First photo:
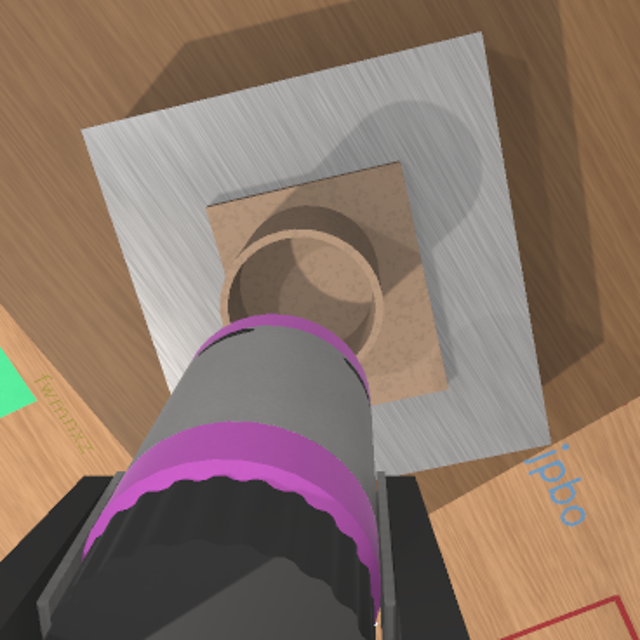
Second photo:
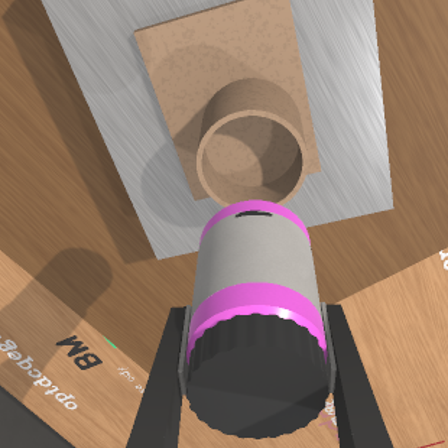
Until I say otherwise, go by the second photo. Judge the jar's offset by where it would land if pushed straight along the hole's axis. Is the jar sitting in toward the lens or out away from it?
out
